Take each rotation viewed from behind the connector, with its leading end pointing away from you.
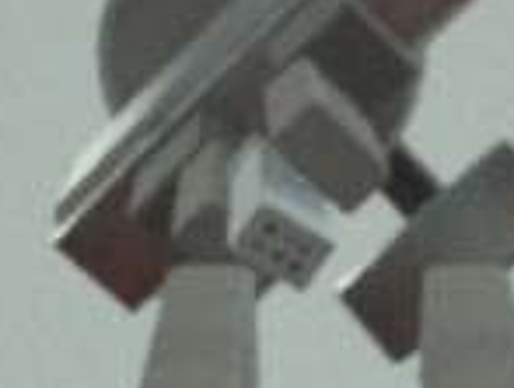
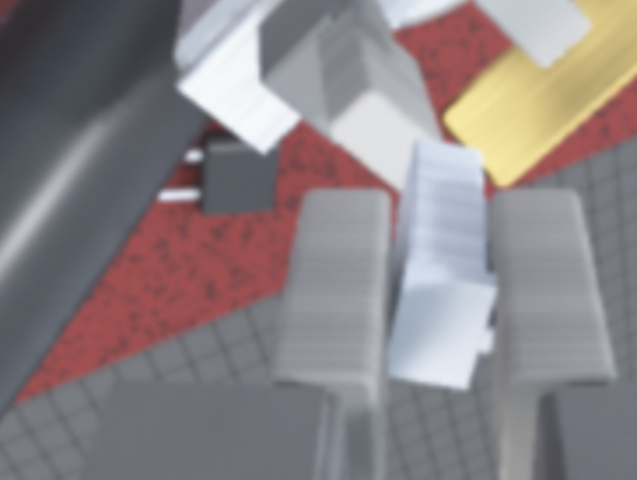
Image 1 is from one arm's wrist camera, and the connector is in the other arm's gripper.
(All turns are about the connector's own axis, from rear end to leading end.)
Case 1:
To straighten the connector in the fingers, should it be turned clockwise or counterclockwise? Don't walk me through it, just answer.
Counterclockwise
